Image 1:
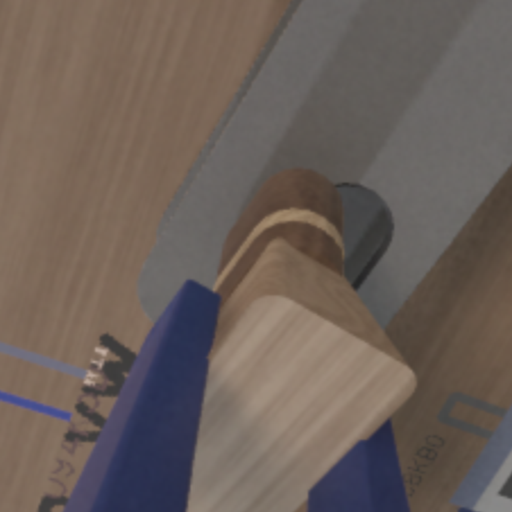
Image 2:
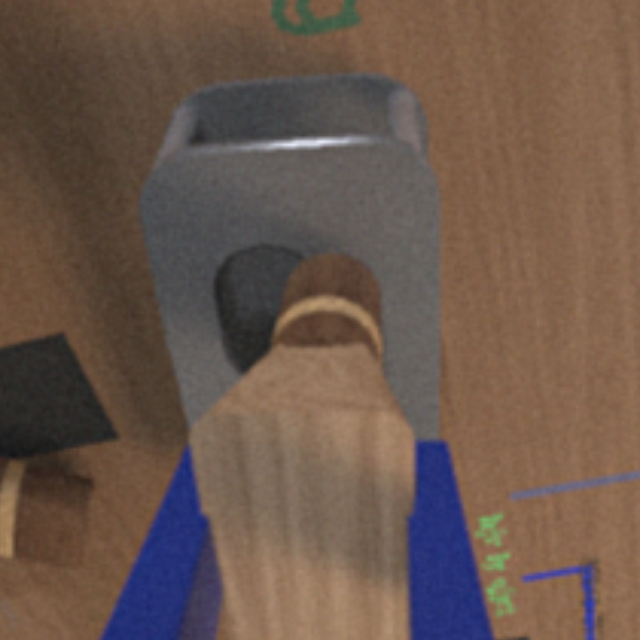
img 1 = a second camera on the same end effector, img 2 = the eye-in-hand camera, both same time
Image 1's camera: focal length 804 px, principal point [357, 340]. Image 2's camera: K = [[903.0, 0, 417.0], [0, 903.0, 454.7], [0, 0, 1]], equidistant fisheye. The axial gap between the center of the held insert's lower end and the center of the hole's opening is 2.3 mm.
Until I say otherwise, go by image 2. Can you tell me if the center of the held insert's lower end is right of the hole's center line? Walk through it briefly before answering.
Tip at [334, 324], hole at [271, 319]
Gap along the axis ≈ 2.3 mm
Pushed straight in, it lands at [334, 316]
Its miss has a component of 63.5 px right
Scale that way ≈ 5.31 px/mm
Offset = 63.5 / 5.31 = 12.0 mm
Answer: yes
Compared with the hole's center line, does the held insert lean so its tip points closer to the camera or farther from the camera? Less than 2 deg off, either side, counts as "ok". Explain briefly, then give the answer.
If it were straight, the held insert would be seen about 37° from end-on
It's seen about 29° from end-on
Its back end leans 37 - 29 = 8° closer to the camera, so its tip points farther from the camera
Answer: farther
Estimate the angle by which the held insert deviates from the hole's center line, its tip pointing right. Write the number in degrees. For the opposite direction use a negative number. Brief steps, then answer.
Tip at [334, 324]
50 mm back along its center line: [316, 495]
If it were straight, that would be at [332, 530]
The difference has a component of 19.0 px left
At about 6.98 px/mm, that's 19.0 / 6.98 = 2.7 mm
Its back end leans asin(2.7 / 50) = 3° that way, so its tip points right
Answer: 3
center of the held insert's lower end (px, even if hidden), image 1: [282, 227]
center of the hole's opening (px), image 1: [329, 252]
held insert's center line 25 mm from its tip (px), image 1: [275, 293]
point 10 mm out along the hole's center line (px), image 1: [332, 271]
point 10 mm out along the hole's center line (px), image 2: [267, 352]
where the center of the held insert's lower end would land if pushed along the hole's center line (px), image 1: [282, 223]
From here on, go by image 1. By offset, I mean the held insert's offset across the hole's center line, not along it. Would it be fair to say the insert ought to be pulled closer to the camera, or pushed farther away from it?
pushed
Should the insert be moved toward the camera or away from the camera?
away from the camera
